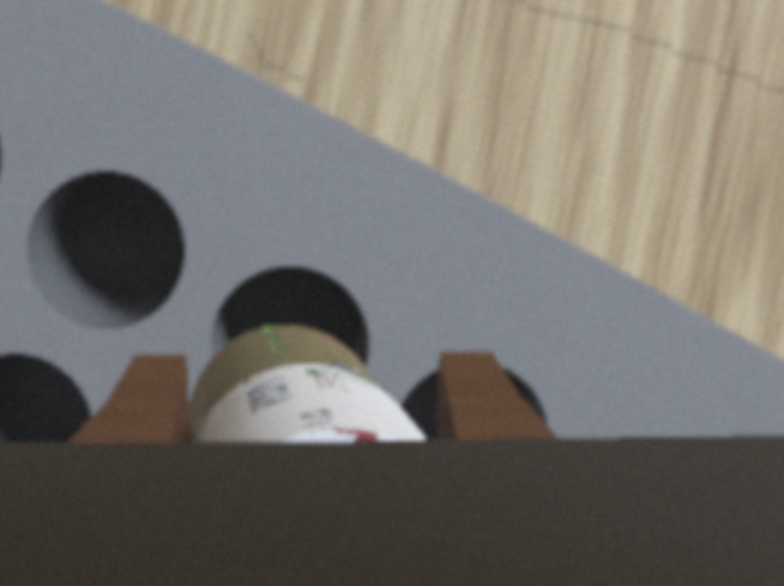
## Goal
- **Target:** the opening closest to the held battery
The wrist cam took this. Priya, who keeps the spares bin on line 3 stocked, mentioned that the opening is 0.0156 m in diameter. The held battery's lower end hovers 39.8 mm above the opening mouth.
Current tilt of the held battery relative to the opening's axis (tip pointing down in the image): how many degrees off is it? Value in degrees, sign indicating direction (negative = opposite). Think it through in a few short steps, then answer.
Tip at (284, 420)
10 mm back along its center line: (291, 442)
If it were straight, that would be at (281, 450)
The difference has a component of 8.0 px up in the image
At about 14.29 px/mm, that's 8.0 / 14.29 = 0.6 mm
Its tail end leans asin(0.6 / 10) = 3° that way, so its tip points down in the image
Answer: 3
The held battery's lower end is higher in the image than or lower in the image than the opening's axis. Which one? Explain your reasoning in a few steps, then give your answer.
Tip at (284, 420), opening at (290, 344)
Gap along the axis ≈ 39.8 mm
Pushed straight in, it lands at (290, 337)
Its miss has a component of 7.6 px up in the image
Scale that way ≈ 10.13 px/mm
Offset = 7.6 / 10.13 = 0.8 mm
Answer: Higher
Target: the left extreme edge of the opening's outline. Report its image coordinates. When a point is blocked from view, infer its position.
(210, 344)
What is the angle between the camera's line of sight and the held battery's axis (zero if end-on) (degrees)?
9
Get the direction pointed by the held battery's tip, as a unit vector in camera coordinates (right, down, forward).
[-0.06, -0.14, 0.99]
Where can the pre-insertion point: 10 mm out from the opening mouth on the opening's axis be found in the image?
(288, 362)
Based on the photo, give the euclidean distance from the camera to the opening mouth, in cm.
16.4 cm
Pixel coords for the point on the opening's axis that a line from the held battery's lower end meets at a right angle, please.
(283, 430)
